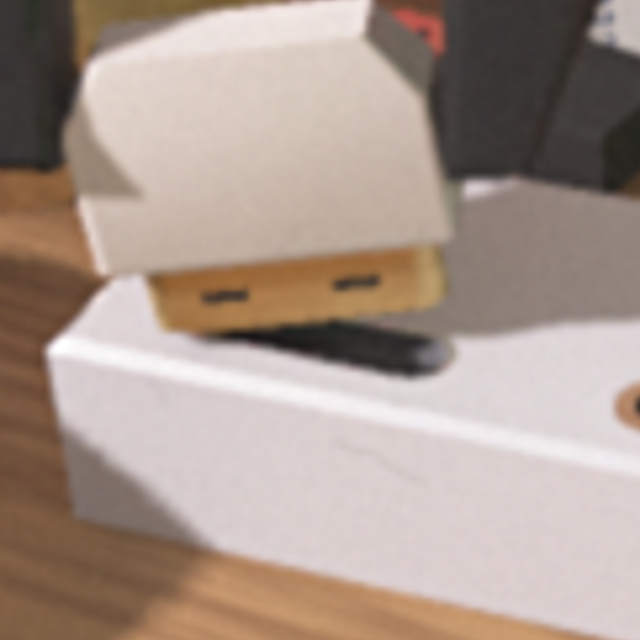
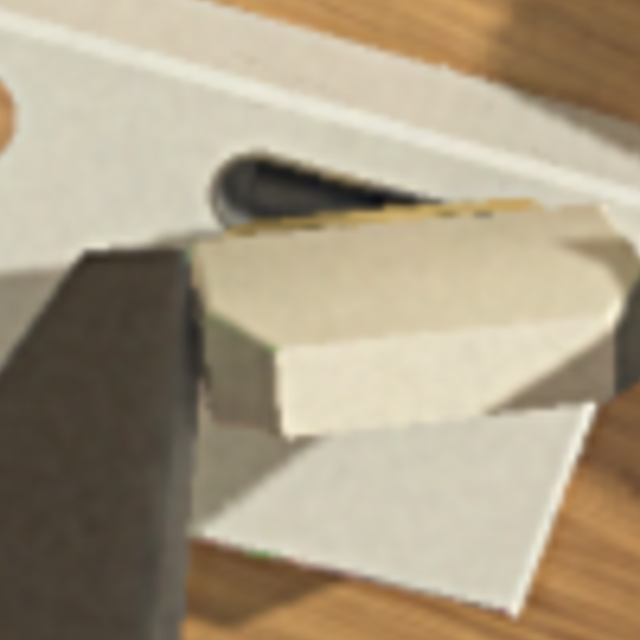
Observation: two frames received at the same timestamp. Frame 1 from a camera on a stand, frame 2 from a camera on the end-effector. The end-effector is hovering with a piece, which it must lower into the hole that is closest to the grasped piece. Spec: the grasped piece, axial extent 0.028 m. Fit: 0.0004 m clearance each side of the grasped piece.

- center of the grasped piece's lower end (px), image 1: (303, 305)
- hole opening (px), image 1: (307, 333)
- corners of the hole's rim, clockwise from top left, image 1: (189, 288), (459, 342), (429, 381), (156, 325)
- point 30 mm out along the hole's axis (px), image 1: (274, 31)
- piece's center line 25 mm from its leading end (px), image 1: (239, 61)
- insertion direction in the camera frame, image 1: [0.04, 0.80, 0.60]
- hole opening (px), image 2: (383, 230)
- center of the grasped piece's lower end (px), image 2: (385, 242)
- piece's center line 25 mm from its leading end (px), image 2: (440, 359)
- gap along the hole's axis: 3.1 mm
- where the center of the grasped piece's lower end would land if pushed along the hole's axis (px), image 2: (384, 227)
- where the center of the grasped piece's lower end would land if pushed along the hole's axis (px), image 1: (306, 335)
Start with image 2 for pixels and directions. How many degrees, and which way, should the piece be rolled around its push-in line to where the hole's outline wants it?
20° clockwise.
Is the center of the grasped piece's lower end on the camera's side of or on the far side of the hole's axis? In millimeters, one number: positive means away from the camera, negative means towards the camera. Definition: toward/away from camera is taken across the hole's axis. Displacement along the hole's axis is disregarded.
-0.3
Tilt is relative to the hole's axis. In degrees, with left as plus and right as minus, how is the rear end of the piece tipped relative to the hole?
-7°
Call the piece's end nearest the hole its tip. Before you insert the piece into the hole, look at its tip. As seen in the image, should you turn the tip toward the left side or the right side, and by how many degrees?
The right side, 7 degrees
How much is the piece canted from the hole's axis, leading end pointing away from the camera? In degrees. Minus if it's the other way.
+2
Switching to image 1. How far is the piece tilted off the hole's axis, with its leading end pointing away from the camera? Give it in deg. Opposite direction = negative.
+1
